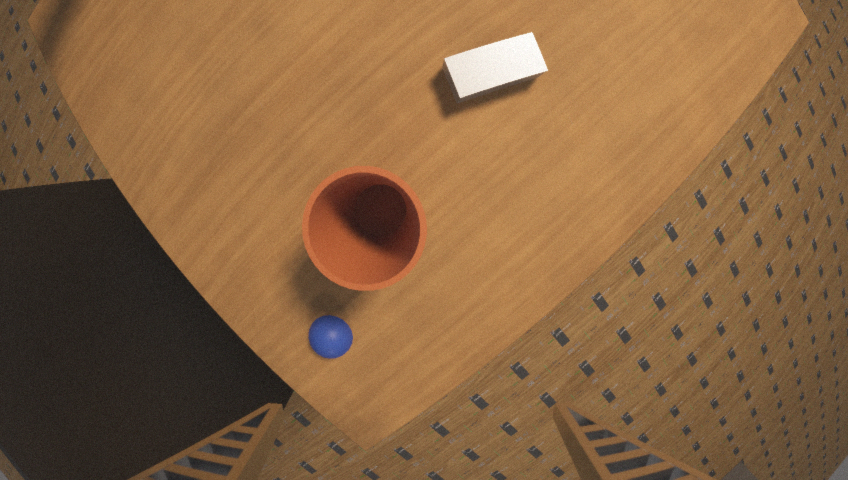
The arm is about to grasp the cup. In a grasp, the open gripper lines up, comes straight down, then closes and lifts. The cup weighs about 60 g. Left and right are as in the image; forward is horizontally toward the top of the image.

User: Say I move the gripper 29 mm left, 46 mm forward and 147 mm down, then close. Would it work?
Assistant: Yes.

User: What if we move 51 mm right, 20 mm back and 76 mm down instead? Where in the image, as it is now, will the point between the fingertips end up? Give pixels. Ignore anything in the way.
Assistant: (520, 355)

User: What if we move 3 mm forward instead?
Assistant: (418, 410)

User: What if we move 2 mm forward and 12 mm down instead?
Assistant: (418, 389)

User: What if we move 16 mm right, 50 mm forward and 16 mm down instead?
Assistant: (473, 240)

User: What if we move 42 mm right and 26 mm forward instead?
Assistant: (568, 334)

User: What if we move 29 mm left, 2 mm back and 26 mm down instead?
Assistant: (337, 378)

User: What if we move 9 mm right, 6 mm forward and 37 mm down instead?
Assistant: (441, 346)
